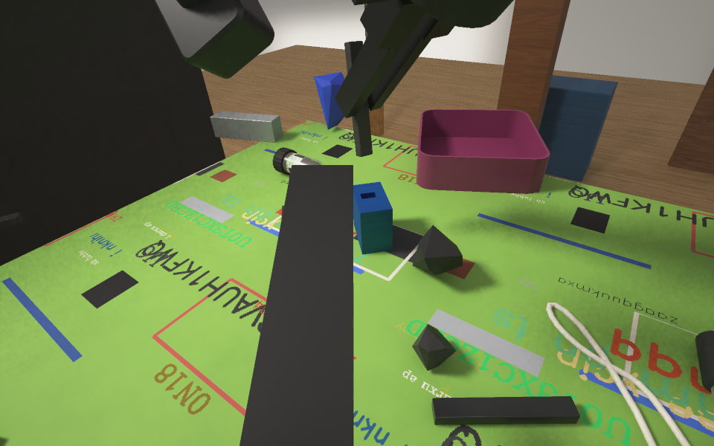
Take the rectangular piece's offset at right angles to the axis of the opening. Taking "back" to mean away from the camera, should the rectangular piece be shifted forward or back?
forward

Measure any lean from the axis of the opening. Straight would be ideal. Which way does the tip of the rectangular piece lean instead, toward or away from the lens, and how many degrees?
Toward the lens, 13°

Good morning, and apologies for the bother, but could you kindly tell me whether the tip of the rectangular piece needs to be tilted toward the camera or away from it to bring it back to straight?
Away

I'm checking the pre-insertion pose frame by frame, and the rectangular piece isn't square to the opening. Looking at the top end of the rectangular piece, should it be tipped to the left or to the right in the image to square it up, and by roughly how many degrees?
To the right, about 3°

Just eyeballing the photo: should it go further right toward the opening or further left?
It should go further right.

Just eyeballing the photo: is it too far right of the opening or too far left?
It's too far left.
